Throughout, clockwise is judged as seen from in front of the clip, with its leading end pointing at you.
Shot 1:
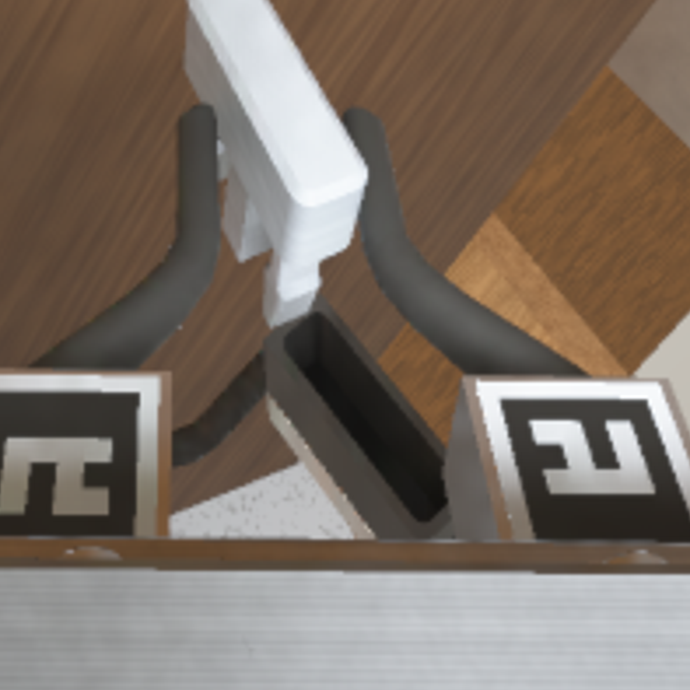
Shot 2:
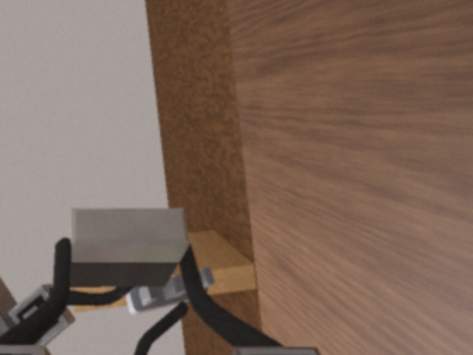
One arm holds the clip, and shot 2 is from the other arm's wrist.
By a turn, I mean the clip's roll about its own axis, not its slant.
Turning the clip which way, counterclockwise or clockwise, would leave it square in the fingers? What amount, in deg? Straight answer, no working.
24° counterclockwise
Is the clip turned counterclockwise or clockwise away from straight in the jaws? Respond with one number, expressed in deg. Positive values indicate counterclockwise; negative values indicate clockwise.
-24
